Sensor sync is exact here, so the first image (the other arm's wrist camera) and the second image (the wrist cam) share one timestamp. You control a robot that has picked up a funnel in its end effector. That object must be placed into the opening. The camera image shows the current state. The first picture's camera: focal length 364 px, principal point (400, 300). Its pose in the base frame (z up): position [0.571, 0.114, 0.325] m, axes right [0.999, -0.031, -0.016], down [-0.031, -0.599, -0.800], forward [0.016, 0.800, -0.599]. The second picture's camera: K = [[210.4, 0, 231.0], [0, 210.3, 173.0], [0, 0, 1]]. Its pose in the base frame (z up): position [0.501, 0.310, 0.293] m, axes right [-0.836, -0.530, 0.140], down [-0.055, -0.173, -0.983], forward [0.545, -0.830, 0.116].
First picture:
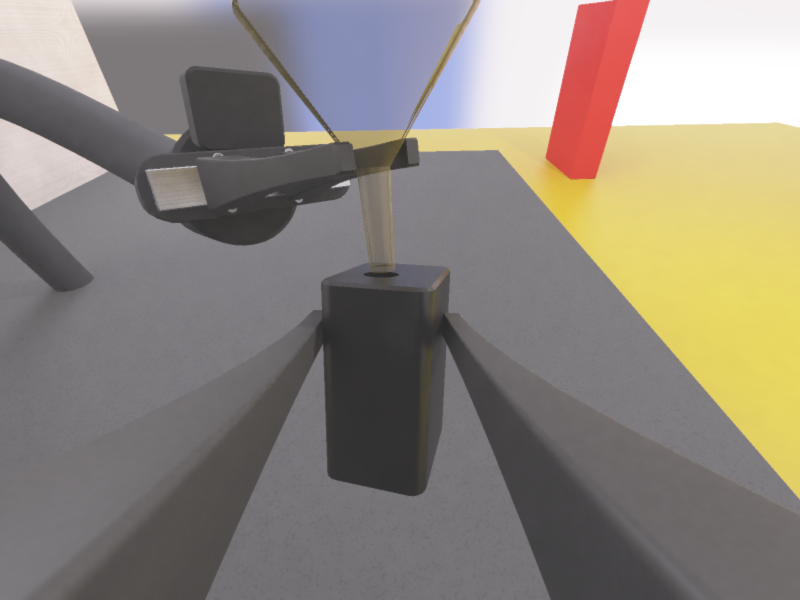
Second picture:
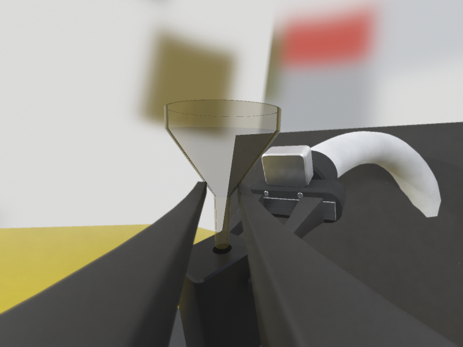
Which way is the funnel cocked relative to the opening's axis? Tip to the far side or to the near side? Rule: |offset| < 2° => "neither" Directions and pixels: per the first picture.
Far side

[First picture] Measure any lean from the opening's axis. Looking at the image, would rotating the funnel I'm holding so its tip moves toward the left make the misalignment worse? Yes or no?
No

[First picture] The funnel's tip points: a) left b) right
b
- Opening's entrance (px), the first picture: (381, 274)
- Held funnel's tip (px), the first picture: (382, 269)
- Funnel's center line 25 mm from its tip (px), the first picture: (374, 183)
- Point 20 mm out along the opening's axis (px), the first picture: (381, 206)
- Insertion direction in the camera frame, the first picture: [-0.02, 0.97, 0.24]
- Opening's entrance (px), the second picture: (222, 248)
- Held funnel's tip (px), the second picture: (221, 245)
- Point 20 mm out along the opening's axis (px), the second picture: (217, 215)
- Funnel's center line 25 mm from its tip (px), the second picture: (222, 202)
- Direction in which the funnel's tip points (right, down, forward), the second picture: [-0.02, 0.99, 0.16]
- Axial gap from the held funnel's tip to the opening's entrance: 1.5 mm
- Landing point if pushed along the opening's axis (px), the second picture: (222, 248)
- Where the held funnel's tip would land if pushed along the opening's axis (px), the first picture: (382, 274)
